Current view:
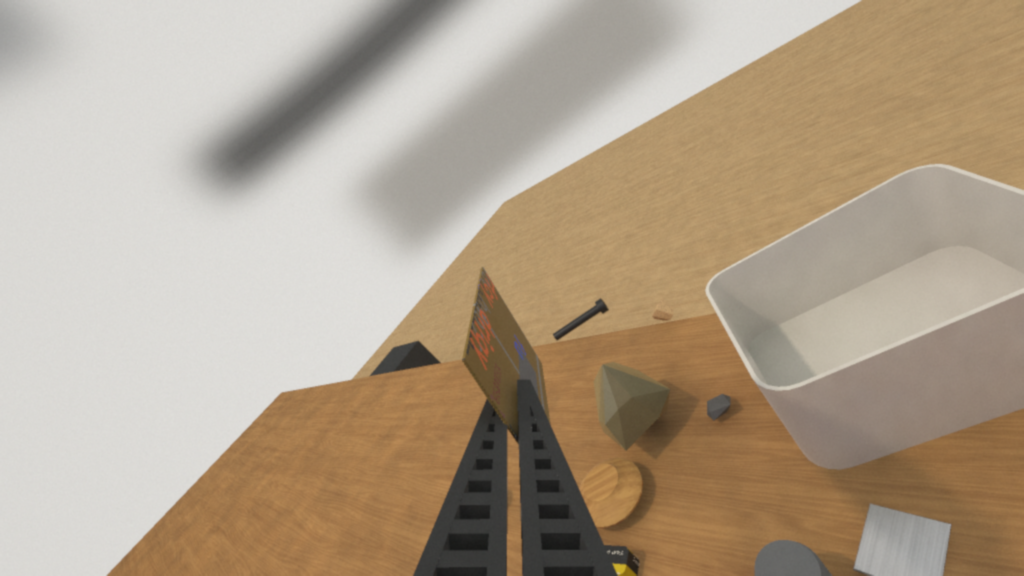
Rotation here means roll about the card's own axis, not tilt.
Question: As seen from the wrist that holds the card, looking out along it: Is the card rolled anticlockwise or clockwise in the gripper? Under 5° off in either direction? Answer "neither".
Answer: anticlockwise
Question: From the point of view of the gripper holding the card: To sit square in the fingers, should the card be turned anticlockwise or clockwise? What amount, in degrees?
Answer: clockwise, 29°
